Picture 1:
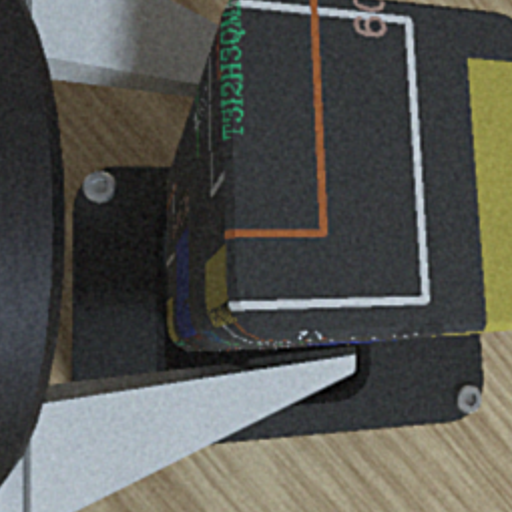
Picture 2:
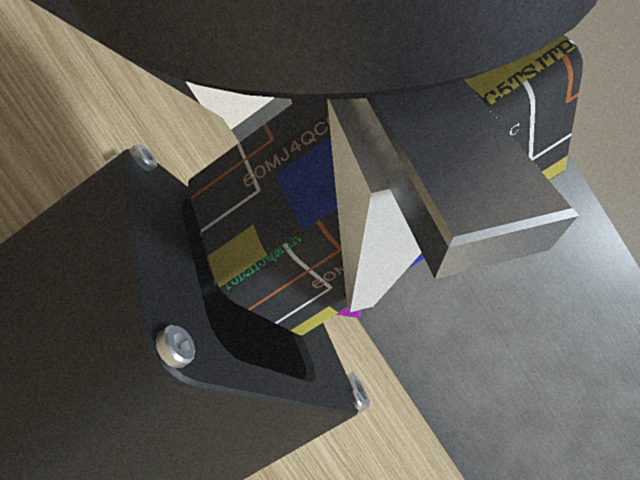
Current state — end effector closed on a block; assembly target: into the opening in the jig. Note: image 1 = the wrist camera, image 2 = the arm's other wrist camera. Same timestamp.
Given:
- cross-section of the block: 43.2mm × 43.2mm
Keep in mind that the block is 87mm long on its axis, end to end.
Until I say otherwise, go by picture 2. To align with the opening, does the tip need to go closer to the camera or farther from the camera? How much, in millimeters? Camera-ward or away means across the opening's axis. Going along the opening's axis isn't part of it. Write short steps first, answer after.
Picture 2: tip at (246, 260), opening at (253, 291)
Picture 1: tip at (263, 254), opening at (267, 297)
Let g be the gap along the axis, d the offset away from picture 2's camera, and s the offset downward in picture 2
s ≈ -8.5 mm
In picture 2 it looks 3.2 mm out along the axis: 0.94 g + 0.35 d + 0.01 s = 3.2
In picture 1 it looks 2.7 mm out along the axis: 0.22 g + 0.93 d + 0.31 s = 2.7
Solving: g = 1.5 mm, d = 5.4 mm
Answer: closer, 5.4 mm
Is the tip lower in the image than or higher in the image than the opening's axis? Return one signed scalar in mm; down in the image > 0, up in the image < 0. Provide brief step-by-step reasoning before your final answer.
Tip at (246, 260), opening at (253, 291)
Gap along the axis ≈ 1.6 mm
Pushed straight in, it lands at (242, 263)
Its miss has a component of 29.6 px up in the image
Scale that way ≈ 3.48 px/mm
Offset = 29.6 / 3.48 = 8.5 mm
Answer: -8.5
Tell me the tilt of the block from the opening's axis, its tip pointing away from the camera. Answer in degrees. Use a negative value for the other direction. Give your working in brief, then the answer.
Tip at (246, 260)
50 mm back along its center line: (391, 162)
If it were straight, that would be at (391, 163)
The difference has a component of 0.1 px closer to the camera
At about 0.52 px/mm, that's 0.1 / 0.52 = 0.2 mm
Its tail end leans asin(0.2 / 50) = 0° that way
Answer: 0
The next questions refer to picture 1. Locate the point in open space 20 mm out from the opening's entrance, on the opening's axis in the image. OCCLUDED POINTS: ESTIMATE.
(286, 290)
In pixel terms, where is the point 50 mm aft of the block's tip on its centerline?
(320, 214)
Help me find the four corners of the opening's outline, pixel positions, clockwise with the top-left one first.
(164, 199), (355, 203), (364, 391), (166, 405)
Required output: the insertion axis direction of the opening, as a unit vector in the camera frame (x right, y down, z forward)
[-0.34, 0.15, 0.93]
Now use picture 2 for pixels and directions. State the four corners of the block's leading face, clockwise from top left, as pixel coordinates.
(185, 177), (263, 240), (303, 337), (216, 294)
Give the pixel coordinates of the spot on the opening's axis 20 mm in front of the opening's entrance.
(312, 253)
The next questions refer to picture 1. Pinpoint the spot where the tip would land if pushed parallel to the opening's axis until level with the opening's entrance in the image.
(261, 255)
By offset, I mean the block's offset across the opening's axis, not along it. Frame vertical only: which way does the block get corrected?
Toward the bottom
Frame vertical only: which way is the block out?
Toward the top
